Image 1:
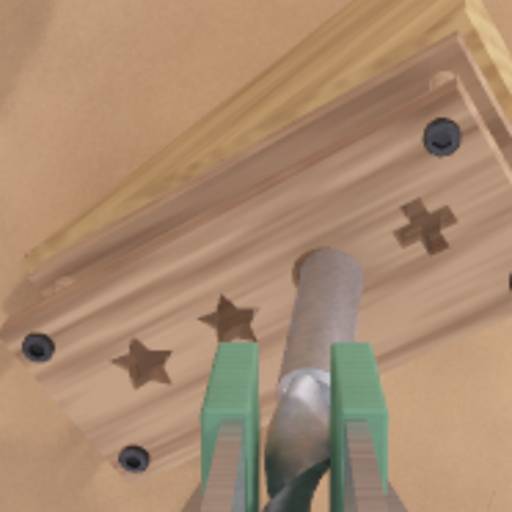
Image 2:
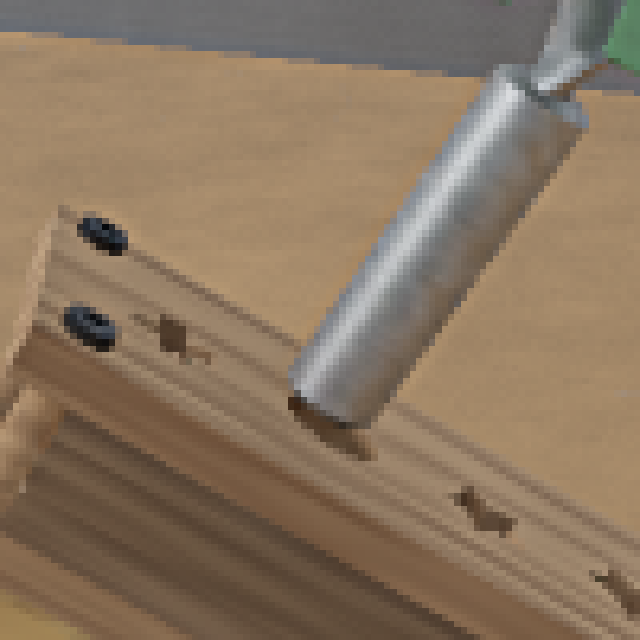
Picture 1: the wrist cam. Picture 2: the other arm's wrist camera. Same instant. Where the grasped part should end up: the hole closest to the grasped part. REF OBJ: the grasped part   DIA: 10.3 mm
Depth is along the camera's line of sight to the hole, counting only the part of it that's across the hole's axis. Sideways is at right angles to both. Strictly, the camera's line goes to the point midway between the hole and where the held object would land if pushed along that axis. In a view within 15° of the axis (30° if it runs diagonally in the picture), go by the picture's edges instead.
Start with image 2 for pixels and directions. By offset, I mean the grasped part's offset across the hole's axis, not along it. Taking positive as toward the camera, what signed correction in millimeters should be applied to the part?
-1.4 mm

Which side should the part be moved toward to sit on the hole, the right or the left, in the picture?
right

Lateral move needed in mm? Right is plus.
2.0 mm

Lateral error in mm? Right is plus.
-2.0 mm
